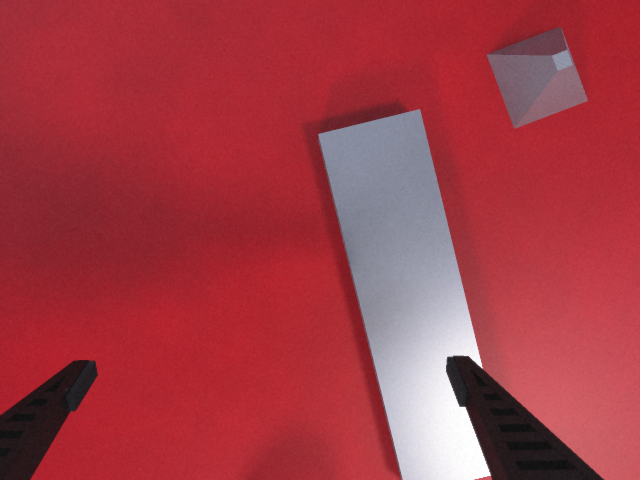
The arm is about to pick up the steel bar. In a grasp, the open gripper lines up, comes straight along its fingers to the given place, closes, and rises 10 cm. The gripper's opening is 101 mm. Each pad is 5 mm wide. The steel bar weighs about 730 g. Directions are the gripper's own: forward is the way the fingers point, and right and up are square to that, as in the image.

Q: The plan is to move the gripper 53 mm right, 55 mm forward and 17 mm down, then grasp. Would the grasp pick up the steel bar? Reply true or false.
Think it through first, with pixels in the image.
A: Open fingertips: (289, 324) and (547, 321)
Their height above the table: 23 mm
Way in: clear.
Between the pads: nothing. They close 8 mm short of it.
Answer: false

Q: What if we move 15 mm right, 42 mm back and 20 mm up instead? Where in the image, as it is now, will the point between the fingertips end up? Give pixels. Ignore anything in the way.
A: (325, 395)

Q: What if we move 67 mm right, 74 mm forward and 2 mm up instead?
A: (446, 257)
